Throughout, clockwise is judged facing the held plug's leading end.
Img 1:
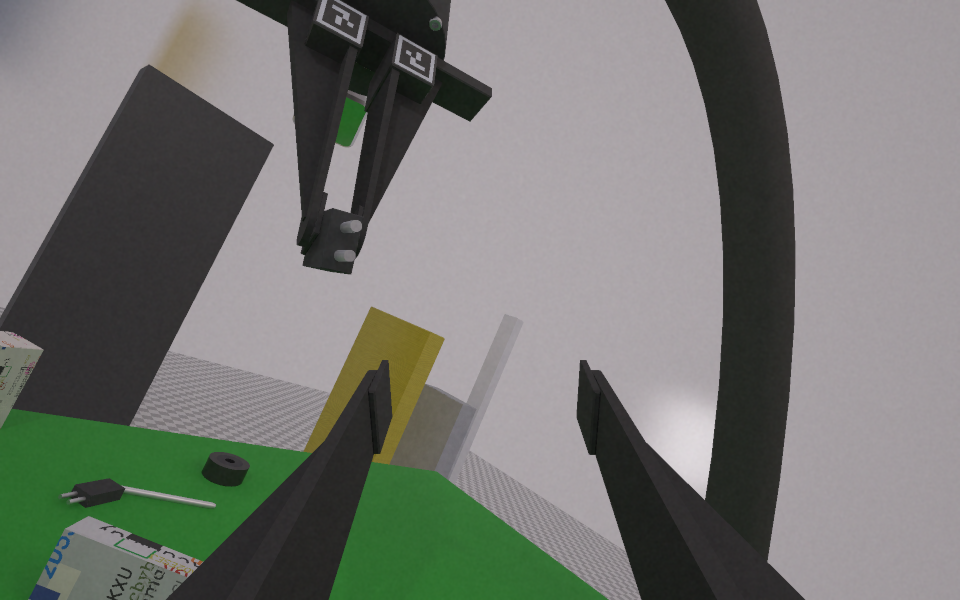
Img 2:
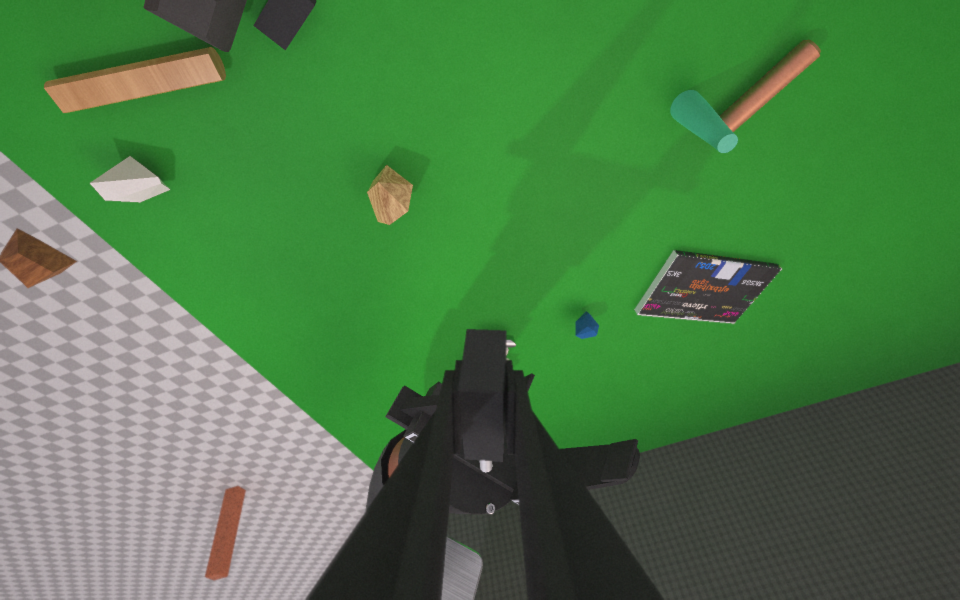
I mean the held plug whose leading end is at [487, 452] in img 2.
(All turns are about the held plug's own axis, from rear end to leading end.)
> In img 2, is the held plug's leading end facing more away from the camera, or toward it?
Away
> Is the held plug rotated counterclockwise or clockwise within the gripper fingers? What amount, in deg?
4 degrees counterclockwise
